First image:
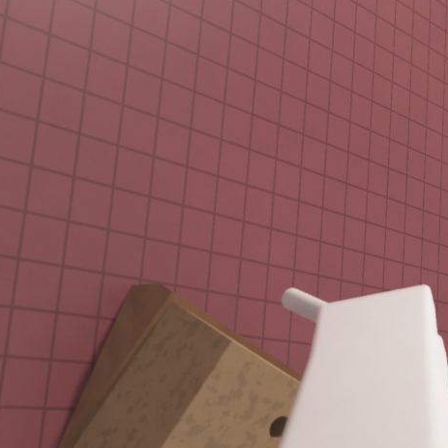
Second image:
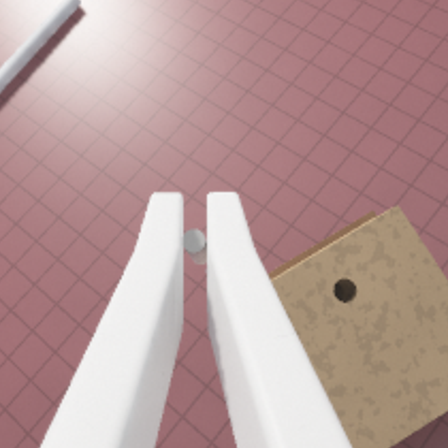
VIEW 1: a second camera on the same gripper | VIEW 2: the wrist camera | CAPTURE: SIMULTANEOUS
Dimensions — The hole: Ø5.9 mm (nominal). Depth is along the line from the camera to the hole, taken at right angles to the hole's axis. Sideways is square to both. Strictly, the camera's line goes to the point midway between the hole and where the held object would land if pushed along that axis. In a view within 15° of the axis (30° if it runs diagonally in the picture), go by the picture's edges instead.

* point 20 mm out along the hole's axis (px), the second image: [362, 288]
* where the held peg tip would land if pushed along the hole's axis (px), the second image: [200, 258]
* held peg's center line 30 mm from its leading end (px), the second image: [195, 243]
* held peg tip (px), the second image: [200, 255]
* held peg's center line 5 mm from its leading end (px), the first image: [303, 304]
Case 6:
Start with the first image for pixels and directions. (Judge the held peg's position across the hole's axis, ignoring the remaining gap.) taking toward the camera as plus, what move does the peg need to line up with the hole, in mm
-27.4 mm
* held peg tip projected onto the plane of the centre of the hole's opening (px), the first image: [263, 283]
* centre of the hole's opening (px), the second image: [345, 290]
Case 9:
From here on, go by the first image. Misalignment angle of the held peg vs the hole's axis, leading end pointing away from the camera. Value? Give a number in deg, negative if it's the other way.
2
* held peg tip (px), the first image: [290, 298]
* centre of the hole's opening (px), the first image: [279, 427]
